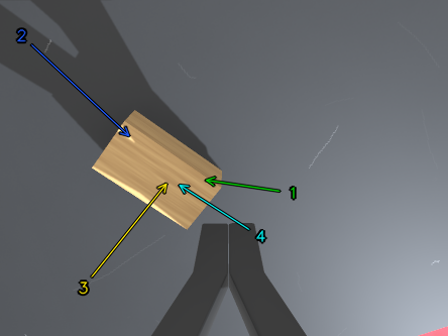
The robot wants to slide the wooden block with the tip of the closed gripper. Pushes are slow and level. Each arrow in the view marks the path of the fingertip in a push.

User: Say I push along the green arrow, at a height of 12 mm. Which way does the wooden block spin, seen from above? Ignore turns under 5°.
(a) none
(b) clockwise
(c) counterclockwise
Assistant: a
